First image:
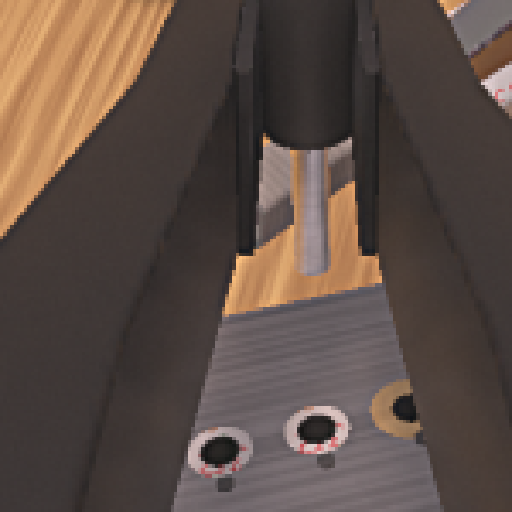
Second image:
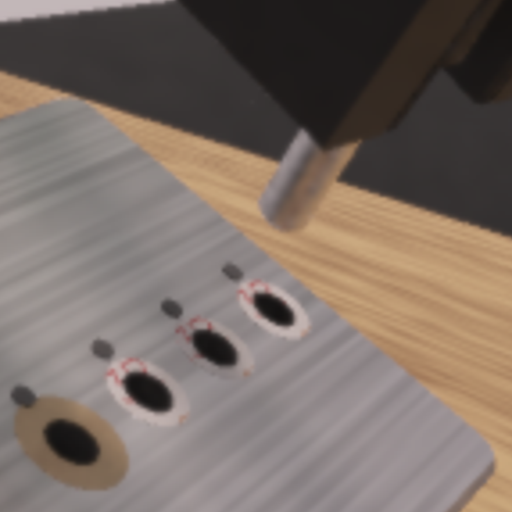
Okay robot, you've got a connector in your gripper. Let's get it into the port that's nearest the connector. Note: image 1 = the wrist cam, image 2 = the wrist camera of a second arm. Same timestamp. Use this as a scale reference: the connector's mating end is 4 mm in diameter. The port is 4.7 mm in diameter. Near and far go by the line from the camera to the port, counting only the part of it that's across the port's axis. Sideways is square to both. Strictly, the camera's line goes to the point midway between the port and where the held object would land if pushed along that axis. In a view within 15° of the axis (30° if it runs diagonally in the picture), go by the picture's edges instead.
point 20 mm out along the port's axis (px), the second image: (269, 208)
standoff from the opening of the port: 20.9 mm
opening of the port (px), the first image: (316, 429)
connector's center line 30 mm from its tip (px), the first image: (306, 24)
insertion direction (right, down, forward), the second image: [-0.45, 0.68, 0.58]
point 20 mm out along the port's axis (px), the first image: (299, 287)
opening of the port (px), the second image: (148, 392)
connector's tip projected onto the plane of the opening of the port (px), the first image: (330, 416)
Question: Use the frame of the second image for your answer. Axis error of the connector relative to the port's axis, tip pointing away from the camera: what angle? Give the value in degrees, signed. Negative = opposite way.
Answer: 4
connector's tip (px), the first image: (312, 268)
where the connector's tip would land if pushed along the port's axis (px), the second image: (149, 412)
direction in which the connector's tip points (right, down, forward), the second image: [-0.40, 0.67, 0.63]
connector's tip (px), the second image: (279, 218)
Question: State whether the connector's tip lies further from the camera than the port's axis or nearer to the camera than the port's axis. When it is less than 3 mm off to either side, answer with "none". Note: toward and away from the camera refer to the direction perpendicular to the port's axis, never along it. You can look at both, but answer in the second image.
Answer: none
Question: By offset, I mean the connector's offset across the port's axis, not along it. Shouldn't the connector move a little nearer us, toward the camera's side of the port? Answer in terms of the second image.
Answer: No
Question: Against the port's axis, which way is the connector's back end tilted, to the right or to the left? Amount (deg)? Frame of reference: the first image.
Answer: right, 4 degrees
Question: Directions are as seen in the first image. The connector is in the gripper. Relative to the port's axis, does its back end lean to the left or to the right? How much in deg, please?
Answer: right, 4 degrees
